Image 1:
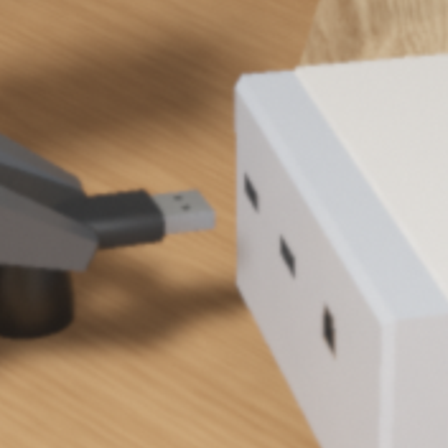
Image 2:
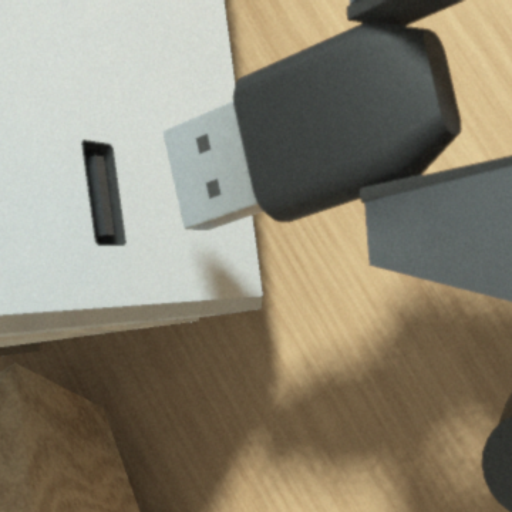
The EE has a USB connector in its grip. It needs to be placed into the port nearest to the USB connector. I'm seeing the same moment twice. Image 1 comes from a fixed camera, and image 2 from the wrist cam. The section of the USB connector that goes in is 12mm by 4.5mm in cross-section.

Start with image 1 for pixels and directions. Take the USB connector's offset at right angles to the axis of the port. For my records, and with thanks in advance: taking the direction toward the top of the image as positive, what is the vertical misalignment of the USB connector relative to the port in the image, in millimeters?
-2.6 mm
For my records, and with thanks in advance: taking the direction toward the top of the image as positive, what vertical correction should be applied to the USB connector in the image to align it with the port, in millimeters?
+2.6 mm
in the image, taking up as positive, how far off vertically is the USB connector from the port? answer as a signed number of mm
-2.6 mm
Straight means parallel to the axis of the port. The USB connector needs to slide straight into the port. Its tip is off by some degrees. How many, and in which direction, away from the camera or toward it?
7 degrees, away from the camera.
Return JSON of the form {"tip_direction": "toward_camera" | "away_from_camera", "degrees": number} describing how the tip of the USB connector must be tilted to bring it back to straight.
{"tip_direction": "toward_camera", "degrees": 7}
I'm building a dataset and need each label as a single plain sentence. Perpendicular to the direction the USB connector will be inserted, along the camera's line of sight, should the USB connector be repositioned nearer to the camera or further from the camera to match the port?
It should be repositioned nearer to the camera.
